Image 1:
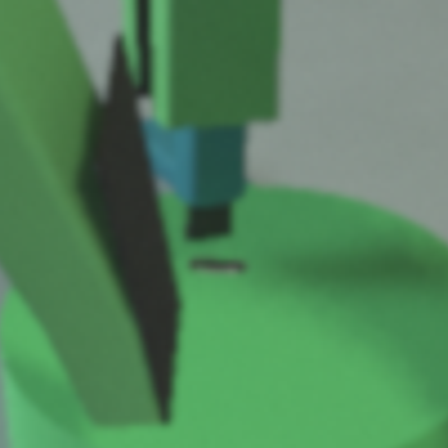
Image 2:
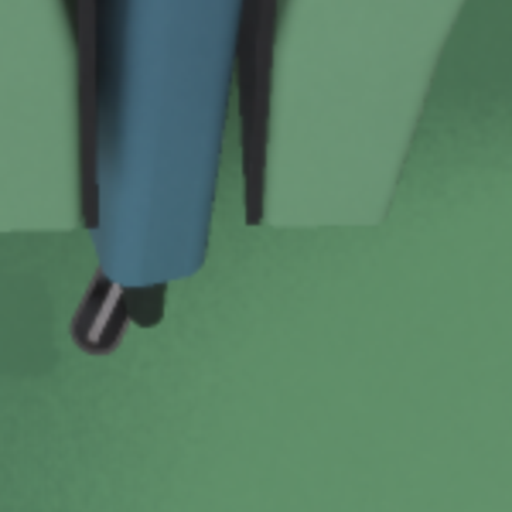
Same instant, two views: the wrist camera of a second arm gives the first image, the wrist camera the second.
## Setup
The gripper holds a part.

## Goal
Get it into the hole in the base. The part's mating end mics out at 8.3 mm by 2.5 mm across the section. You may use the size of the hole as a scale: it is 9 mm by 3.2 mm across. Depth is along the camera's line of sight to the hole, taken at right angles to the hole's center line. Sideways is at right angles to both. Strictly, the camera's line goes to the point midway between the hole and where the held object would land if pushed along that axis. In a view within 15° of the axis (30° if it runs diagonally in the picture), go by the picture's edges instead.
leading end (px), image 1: [208, 237]
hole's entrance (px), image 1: [217, 265]
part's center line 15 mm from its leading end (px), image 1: [211, 147]
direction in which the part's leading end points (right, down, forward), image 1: [-0.08, 0.92, 0.39]
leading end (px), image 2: [134, 281]
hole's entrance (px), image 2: [111, 300]
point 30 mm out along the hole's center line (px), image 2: [215, 90]
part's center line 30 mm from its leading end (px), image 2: [163, 21]
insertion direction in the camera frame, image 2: [-0.22, 0.56, 0.80]
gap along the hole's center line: 5.9 mm
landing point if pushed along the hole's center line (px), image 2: [116, 318]
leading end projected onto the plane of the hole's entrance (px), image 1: [209, 268]
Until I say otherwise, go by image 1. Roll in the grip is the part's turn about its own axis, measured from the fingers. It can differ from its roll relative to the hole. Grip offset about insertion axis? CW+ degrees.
-14°
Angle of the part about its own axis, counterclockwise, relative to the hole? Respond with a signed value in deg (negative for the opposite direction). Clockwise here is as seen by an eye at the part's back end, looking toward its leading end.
+38
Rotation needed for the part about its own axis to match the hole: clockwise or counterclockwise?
clockwise
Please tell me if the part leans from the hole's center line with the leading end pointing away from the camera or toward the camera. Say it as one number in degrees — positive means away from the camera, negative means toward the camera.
-11
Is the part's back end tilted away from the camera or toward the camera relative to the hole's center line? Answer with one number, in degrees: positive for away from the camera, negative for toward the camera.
+11
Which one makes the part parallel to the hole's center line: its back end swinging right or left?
left
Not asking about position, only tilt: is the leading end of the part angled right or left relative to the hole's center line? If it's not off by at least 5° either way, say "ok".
ok
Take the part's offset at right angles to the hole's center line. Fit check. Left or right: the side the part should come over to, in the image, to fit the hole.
Right
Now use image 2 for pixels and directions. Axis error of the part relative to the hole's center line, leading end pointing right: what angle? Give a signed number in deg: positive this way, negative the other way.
+11
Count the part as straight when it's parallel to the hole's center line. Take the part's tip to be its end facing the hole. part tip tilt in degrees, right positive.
11
